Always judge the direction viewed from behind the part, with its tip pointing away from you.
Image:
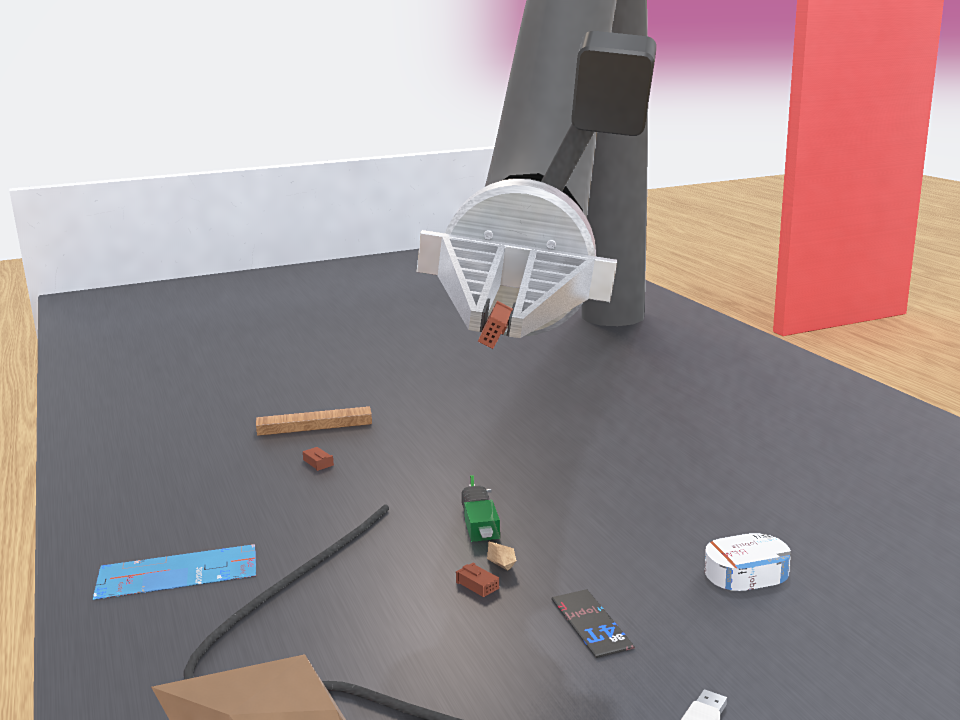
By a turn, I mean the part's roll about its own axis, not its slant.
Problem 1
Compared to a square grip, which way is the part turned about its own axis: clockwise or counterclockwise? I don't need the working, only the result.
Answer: counterclockwise
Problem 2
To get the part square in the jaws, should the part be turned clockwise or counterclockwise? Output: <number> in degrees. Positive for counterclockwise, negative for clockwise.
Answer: -19
